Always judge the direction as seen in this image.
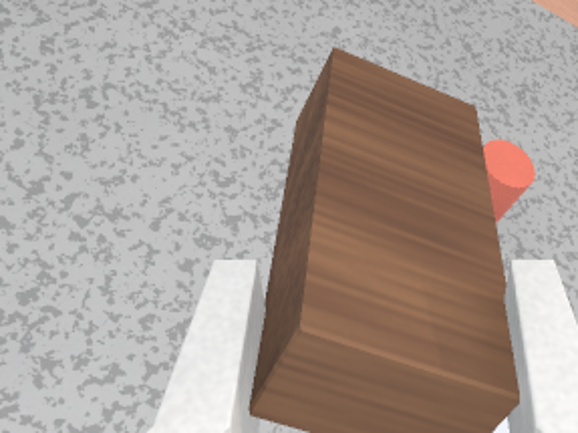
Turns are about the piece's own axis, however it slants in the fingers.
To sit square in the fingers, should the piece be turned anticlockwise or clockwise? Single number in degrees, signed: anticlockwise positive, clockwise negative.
25.9
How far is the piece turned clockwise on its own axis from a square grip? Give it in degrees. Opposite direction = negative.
25.9
